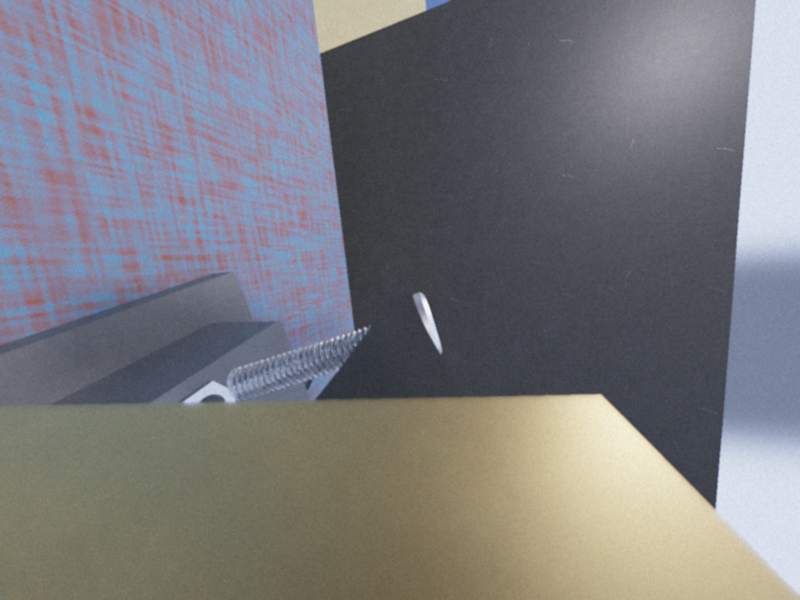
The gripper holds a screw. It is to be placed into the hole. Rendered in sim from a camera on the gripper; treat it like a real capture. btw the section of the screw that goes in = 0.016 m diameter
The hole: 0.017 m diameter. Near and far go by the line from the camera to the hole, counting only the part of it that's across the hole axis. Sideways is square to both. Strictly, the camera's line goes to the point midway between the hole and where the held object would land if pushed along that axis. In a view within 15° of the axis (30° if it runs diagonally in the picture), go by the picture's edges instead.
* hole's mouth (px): (210, 412)
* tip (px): (238, 384)
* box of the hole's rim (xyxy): [192, 393, 226, 431]
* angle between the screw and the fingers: 94.2°
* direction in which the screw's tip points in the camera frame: [-0.95, 0.31, 0.03]
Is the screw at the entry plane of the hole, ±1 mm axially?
no
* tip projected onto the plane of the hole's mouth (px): (212, 382)
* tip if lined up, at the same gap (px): (236, 415)
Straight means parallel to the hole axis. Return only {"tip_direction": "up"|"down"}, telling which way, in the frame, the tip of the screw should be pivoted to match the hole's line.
{"tip_direction": "up"}
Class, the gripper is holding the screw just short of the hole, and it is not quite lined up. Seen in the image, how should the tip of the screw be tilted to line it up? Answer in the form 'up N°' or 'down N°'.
up 21.4°
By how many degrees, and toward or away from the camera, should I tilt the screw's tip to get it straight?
10.9 degrees, away from the camera.
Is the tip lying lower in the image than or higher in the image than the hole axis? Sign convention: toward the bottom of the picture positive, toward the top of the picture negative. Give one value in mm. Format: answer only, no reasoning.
-13.3
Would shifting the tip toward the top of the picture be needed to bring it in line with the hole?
no
